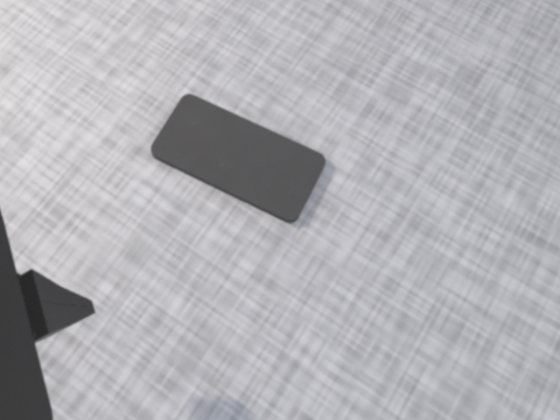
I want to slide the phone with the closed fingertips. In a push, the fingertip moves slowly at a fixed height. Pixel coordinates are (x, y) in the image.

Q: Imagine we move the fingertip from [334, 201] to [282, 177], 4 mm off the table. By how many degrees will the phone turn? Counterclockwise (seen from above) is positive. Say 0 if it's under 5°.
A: 0

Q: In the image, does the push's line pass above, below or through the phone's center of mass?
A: Through it

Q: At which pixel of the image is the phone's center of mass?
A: [237, 156]

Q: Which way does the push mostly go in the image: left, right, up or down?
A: left
